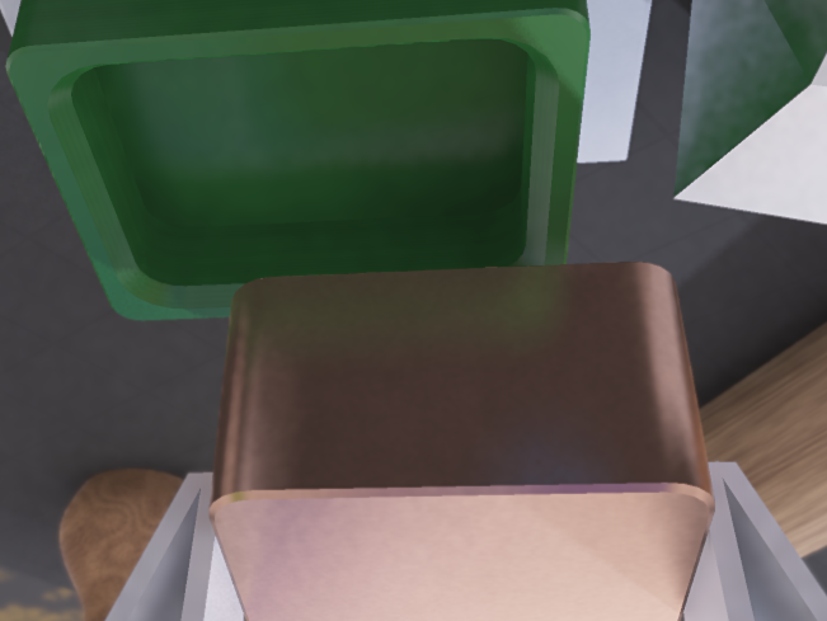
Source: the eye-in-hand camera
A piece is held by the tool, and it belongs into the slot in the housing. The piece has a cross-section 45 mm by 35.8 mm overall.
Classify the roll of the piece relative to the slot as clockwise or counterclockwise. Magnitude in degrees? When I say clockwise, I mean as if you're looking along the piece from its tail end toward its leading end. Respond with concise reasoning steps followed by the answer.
Across its leading end, its midline runs from [256, 378] to [653, 366]
Matched to the slot, that would run from [256, 378] to [653, 366]
So it's rolled about 0°
Answer: 0°
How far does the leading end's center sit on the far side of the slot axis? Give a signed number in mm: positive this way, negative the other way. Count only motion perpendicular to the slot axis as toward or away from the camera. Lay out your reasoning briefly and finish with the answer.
Leading end at [450, 372], slot at [313, 193]
Gap along the axis ≈ 12.4 mm
Pushed straight in, it lands at [447, 282]
Its miss has a component of 89.2 px away from the camera
Scale that way ≈ 5.57 px/mm
Offset = 89.2 / 5.57 = 16.0 mm
Answer: 16.0
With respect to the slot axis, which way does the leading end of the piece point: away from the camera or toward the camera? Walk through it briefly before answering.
If it were straight, the piece would be seen about 58° from end-on
It's seen about 53° from end-on
Its tail end leans 58 - 53 = 5° toward the camera, so its leading end points away from the camera
Answer: Away
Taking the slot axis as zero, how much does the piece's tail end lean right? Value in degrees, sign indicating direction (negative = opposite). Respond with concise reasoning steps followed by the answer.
Leading end at [450, 372]
20 mm back along its center line: [455, 531]
If it were straight, that would be at [456, 538]
The difference has a component of 1.5 px left
At about 9.9 px/mm, that's 1.5 / 9.9 = 0.2 mm
Its tail end leans asin(0.2 / 20) = 1° that way, so its leading end points right
Answer: -1
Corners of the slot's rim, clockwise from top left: [55, 83], [540, 50], [525, 285], [143, 301]
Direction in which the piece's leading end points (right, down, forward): [0.05, -0.80, 0.59]
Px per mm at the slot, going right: 9.4
